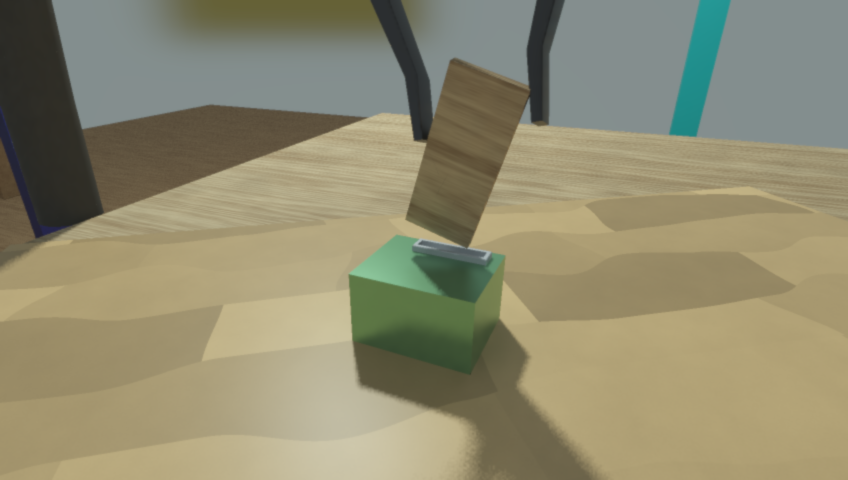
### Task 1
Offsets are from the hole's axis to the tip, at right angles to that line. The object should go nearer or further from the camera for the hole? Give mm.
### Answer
Nearer, 3.3 mm.
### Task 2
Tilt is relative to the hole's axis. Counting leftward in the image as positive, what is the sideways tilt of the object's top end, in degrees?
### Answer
-14.0°
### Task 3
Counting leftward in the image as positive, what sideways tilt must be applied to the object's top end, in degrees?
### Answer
14.0°
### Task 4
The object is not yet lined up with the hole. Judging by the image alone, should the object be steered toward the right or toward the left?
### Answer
Toward the right
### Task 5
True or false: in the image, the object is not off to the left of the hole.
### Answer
False
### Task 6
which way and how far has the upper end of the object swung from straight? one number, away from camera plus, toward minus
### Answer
-12.7°
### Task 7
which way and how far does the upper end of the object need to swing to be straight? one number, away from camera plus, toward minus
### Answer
+12.7°
